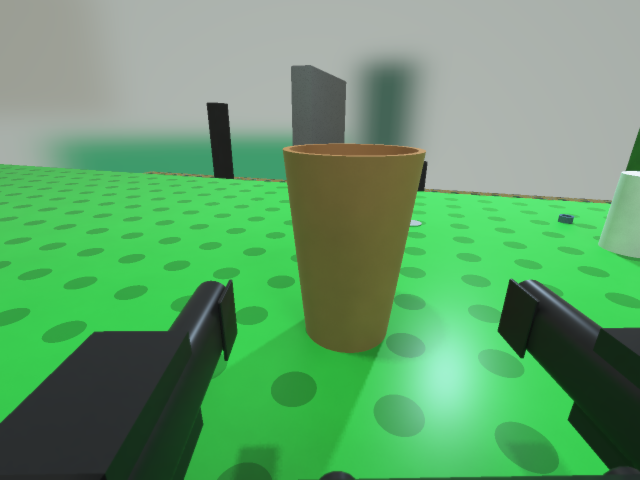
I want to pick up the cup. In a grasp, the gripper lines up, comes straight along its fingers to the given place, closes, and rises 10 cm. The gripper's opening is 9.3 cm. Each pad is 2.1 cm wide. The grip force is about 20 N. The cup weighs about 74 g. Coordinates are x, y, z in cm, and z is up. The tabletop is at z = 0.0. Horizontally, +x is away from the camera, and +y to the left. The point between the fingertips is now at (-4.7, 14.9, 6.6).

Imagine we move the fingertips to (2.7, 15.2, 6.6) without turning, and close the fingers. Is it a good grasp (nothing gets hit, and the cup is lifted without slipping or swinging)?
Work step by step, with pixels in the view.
Open fingertips: (262, 234) and (428, 234)
Their height above the table: 6.6 cm
Way in: clear.
The fingers overlap it by 2.6 cm from their tips.
Width at the pads: 6.4 cm
Once gripped, the pads press on it about 10° from head-on.
Weight: about 74 g
Center of mass: (348, 249)
The pads can hold that.
Answer: Yes.

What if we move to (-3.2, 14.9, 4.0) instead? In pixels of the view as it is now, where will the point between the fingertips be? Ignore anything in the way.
(361, 339)

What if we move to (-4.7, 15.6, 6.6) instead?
(350, 306)

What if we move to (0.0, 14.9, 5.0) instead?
(354, 282)

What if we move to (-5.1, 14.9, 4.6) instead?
(368, 361)

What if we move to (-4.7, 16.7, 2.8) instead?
(318, 391)

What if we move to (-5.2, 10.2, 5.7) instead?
(510, 337)

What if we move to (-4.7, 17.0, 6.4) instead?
(311, 310)
